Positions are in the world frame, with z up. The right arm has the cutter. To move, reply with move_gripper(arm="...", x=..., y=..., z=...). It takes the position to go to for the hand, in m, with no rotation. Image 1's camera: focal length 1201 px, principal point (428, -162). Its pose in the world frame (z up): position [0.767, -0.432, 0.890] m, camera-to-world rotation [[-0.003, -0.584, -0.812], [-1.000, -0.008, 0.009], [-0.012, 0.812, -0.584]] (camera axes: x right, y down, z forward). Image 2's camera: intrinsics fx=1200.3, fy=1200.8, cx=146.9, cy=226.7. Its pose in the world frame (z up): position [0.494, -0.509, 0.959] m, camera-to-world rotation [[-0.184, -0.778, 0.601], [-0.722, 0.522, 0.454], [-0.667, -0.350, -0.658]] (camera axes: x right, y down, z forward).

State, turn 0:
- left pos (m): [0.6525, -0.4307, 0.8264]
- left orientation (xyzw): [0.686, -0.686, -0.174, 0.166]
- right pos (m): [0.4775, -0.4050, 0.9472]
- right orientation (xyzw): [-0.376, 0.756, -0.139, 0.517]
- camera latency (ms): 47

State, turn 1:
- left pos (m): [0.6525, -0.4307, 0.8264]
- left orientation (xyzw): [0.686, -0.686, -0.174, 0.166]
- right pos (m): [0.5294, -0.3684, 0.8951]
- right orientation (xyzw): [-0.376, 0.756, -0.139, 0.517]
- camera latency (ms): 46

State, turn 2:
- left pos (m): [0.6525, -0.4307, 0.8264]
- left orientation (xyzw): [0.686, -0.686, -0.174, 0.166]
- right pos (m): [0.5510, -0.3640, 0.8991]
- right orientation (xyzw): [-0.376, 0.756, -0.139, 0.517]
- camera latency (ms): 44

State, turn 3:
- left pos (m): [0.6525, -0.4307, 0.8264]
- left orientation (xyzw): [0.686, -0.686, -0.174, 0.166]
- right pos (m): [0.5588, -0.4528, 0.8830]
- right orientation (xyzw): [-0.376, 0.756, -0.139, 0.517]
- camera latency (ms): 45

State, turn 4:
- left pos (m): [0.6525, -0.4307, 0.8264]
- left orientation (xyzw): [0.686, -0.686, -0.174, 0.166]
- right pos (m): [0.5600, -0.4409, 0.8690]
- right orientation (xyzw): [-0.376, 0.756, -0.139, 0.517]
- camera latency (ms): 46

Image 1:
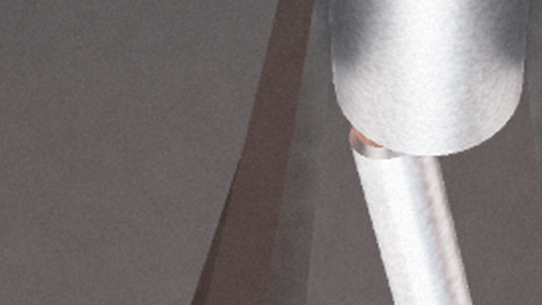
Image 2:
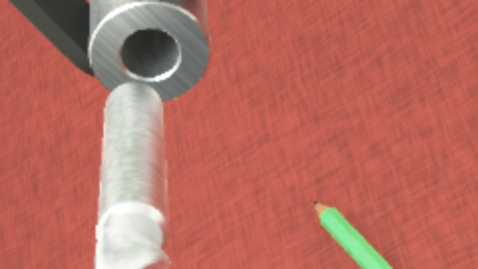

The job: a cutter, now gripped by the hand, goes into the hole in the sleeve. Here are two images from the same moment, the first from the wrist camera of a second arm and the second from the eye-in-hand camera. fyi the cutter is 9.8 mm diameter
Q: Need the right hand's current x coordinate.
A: 0.5600 m
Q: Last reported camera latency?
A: 46 ms
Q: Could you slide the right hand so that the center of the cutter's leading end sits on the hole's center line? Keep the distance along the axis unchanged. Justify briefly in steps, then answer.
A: Now at [0.5600, -0.4409, 0.8690]
Move by [0.0002, -0.0048, 0.0008]
x: 0.5600 + 0.0002 = 0.5602
y: -0.4409 - 0.0048 = -0.4457
z: 0.8690 + 0.0008 = 0.8698
Final answer: move_gripper(arm="right", x=0.5602, y=-0.4457, z=0.8698)
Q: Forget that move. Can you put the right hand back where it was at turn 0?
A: move_gripper(arm="right", x=0.4775, y=-0.4050, z=0.9472)
